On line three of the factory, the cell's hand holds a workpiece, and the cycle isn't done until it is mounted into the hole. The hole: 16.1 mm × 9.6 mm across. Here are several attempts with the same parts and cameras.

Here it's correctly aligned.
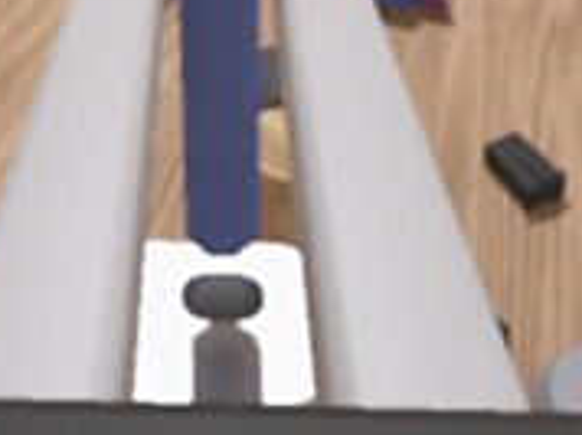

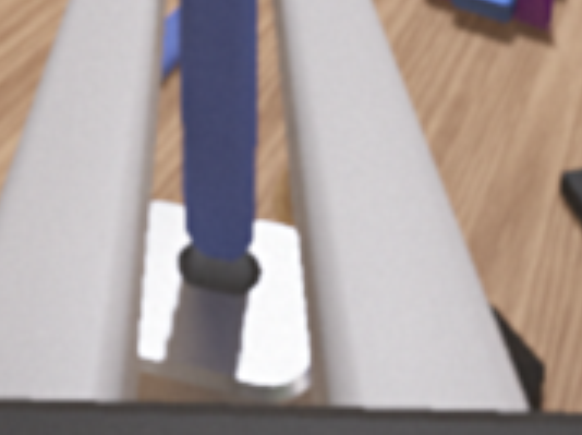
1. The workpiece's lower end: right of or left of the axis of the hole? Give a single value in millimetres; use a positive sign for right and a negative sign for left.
0.2
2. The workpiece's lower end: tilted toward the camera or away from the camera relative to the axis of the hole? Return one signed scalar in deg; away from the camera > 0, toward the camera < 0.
0

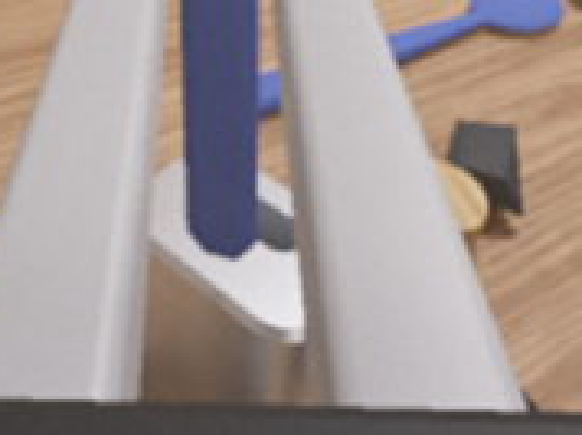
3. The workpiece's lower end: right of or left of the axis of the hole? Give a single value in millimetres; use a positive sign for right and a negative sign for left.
-7.1
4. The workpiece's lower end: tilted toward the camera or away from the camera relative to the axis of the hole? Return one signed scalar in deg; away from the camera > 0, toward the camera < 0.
6

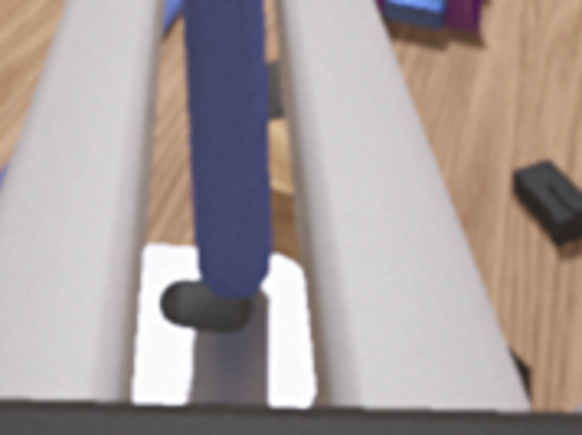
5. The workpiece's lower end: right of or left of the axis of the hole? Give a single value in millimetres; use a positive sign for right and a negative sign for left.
5.1
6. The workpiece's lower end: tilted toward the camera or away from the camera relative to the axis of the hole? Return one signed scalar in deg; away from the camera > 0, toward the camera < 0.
-3

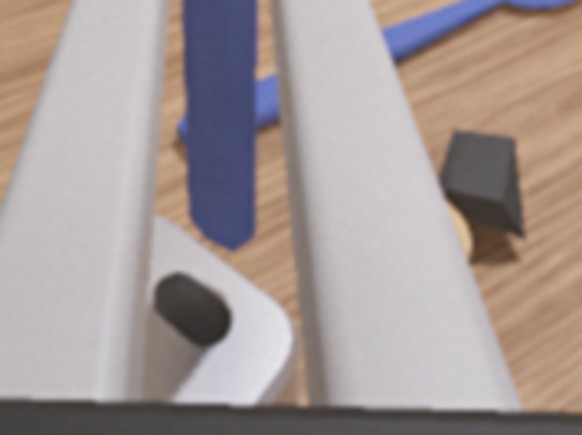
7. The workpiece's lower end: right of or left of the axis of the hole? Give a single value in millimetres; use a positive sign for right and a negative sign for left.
5.7
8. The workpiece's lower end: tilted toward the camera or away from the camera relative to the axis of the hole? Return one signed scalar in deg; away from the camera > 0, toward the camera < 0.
1
